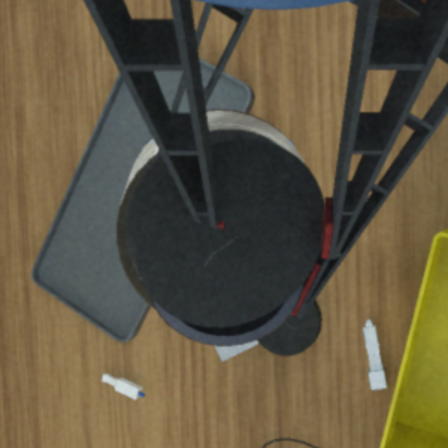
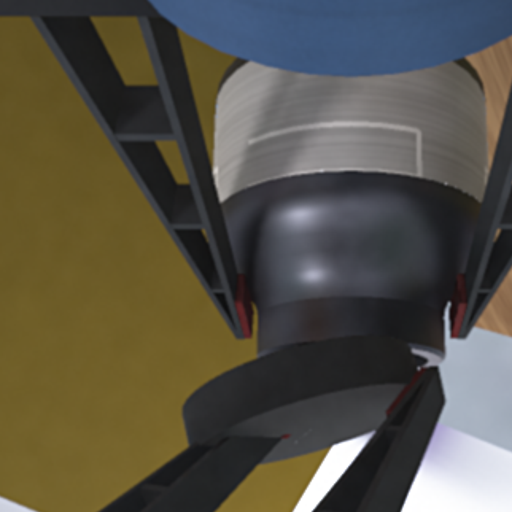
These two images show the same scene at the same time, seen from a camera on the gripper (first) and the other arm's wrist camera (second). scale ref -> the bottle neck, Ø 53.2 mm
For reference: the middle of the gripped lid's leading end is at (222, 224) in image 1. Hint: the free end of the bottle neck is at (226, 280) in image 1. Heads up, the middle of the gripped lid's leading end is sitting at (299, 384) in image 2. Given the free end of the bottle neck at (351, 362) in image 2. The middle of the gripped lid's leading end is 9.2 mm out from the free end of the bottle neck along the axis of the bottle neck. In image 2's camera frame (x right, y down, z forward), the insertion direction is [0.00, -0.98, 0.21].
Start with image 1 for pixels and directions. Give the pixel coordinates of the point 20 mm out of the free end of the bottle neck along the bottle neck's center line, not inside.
(229, 310)

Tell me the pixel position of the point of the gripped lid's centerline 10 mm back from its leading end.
(233, 236)

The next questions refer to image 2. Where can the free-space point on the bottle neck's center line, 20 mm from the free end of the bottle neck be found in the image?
(351, 433)

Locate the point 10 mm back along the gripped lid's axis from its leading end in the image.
(309, 422)

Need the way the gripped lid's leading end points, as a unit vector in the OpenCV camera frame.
[-0.28, -0.90, 0.33]

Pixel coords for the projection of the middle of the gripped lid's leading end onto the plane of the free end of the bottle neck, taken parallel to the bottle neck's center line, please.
(300, 349)

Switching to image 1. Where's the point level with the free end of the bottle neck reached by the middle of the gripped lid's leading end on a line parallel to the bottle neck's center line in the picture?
(221, 213)

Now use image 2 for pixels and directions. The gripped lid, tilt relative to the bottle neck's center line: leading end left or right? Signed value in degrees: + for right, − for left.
-16

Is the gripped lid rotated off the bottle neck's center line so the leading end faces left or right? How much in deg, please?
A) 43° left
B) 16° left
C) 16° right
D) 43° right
B

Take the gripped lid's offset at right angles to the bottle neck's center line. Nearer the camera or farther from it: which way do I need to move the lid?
Farther from it.

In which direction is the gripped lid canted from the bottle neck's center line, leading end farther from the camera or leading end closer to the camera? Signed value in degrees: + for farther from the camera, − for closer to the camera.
8

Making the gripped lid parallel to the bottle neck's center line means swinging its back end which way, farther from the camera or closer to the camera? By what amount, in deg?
Farther, 8°
